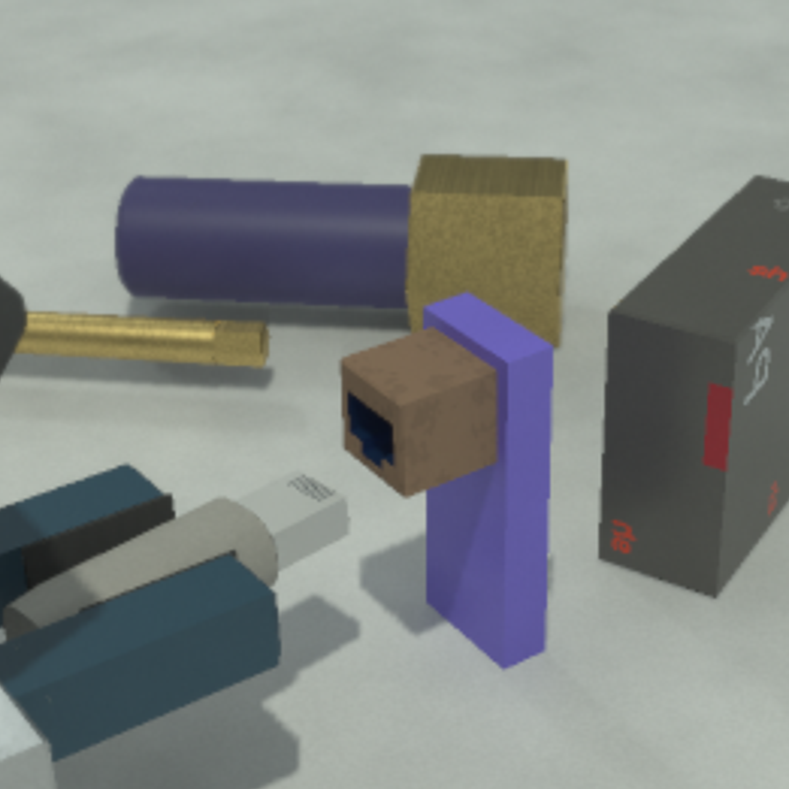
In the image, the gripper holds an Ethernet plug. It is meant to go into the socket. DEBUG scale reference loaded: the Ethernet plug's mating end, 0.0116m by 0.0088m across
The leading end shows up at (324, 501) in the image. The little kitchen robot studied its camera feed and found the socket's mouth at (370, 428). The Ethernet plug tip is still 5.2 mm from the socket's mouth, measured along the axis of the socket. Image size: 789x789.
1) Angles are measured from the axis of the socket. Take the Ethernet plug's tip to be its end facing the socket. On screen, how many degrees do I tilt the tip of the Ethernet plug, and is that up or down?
5°, down
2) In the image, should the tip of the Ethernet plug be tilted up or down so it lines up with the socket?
down
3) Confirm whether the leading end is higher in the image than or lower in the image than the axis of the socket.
lower
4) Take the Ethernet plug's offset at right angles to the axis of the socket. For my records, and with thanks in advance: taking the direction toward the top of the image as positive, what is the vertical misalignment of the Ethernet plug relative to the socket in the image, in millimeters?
-7.7 mm
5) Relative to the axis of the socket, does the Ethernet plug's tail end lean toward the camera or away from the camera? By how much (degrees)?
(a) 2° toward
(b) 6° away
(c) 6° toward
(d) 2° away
c
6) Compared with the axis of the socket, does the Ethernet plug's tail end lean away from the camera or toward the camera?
toward
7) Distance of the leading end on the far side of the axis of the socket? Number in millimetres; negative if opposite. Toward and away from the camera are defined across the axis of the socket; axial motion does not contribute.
12.7
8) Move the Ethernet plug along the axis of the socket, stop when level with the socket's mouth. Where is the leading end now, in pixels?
(353, 490)
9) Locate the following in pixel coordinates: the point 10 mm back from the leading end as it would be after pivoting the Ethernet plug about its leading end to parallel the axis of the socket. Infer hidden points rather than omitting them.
(267, 522)
